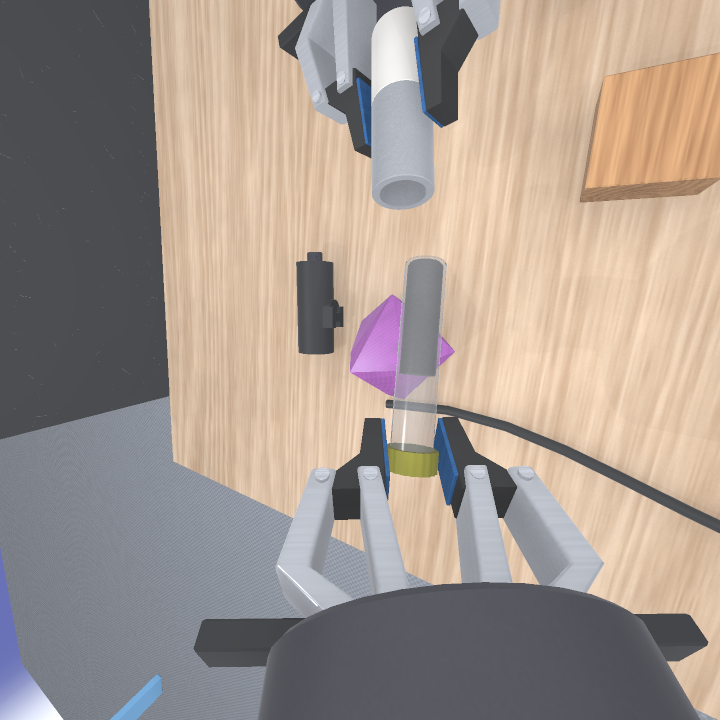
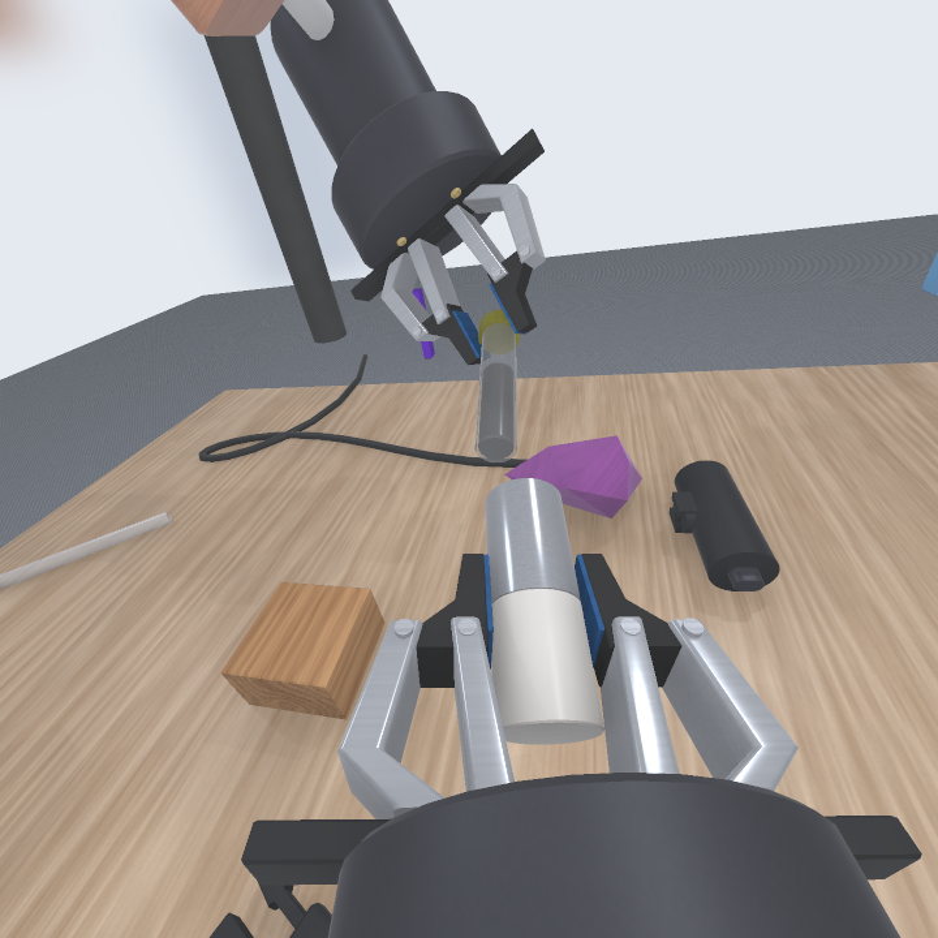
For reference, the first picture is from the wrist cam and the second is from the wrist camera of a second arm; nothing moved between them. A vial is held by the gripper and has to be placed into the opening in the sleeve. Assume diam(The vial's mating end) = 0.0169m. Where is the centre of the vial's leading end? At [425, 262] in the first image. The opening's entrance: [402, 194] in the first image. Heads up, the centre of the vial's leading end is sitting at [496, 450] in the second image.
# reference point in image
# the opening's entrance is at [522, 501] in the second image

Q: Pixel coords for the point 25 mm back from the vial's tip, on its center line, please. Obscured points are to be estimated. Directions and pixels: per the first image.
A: [421, 322]

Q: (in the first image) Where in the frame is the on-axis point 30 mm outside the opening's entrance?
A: [403, 264]

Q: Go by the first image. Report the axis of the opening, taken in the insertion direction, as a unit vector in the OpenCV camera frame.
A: [0.00, -1.00, 0.07]

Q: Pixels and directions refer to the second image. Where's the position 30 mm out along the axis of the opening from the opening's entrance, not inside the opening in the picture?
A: [516, 440]

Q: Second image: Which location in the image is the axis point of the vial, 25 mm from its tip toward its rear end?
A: [497, 406]

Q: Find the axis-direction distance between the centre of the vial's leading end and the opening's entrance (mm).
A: 29

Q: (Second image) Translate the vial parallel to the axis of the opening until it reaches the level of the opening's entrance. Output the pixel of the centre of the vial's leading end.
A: [500, 510]

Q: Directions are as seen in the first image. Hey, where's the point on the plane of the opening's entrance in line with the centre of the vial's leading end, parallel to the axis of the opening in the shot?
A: [424, 193]

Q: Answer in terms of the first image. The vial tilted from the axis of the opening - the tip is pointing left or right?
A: right

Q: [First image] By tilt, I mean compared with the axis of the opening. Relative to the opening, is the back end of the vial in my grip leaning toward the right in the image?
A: No

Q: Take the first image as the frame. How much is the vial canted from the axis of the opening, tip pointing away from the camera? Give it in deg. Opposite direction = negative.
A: 1

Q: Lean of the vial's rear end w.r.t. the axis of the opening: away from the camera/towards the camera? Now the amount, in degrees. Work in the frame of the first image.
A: 1° towards
